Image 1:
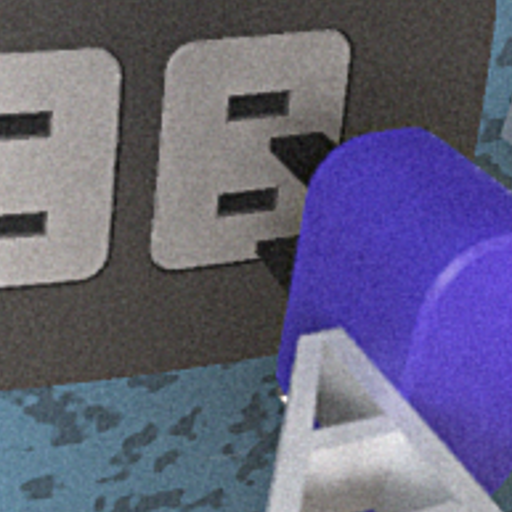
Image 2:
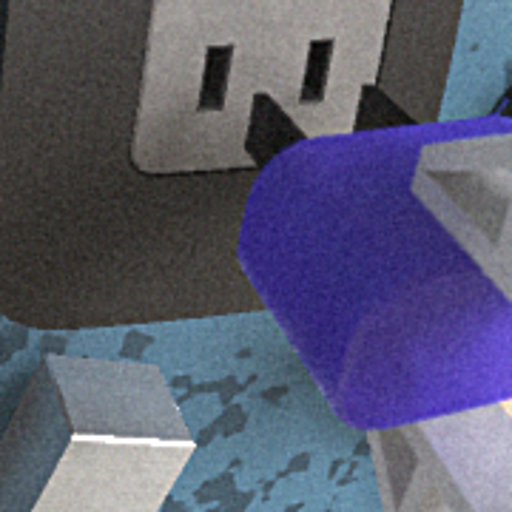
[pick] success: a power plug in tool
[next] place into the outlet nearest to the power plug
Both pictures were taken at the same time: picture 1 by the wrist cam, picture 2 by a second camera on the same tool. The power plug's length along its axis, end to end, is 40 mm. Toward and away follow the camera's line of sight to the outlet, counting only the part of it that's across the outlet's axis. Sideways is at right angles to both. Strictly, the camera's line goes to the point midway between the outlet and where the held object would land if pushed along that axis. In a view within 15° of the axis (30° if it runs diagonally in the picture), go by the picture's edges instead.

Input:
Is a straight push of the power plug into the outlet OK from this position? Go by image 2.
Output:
Yes. It's lined up and straight, so guide it straight in.
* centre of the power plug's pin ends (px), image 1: (287, 191)
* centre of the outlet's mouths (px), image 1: (253, 155)
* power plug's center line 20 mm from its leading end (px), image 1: (370, 280)
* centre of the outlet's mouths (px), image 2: (266, 75)
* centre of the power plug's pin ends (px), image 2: (308, 114)
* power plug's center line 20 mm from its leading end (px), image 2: (398, 210)
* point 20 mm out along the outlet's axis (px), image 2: (345, 159)
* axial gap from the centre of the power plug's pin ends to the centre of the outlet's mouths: 11 mm
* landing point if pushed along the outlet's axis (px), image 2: (269, 72)
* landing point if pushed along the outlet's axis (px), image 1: (251, 153)

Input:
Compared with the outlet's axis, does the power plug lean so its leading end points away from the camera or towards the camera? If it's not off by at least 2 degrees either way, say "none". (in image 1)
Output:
none
